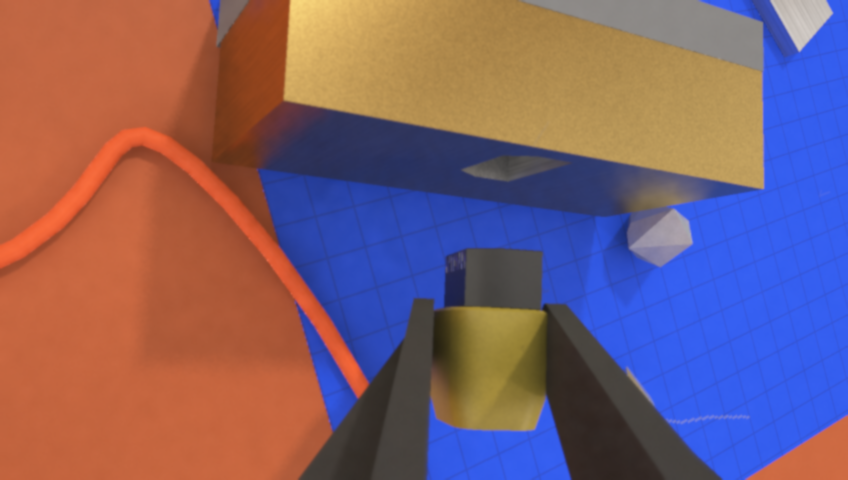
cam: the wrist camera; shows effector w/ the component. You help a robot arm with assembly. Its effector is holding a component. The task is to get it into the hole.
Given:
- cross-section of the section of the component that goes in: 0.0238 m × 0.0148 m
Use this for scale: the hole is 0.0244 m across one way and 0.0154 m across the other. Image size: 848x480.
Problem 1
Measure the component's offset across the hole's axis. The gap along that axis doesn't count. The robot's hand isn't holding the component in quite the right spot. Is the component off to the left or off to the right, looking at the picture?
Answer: It's off to the left.

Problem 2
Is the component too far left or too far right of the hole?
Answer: left

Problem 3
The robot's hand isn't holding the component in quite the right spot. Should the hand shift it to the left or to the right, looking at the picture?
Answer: It should shift it to the right.

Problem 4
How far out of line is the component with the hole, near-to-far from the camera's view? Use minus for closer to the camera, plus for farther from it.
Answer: -3.2 mm

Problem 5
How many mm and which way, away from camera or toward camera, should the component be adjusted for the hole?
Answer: 3.2 mm away from the camera.

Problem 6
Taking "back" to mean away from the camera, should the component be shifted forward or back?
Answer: back
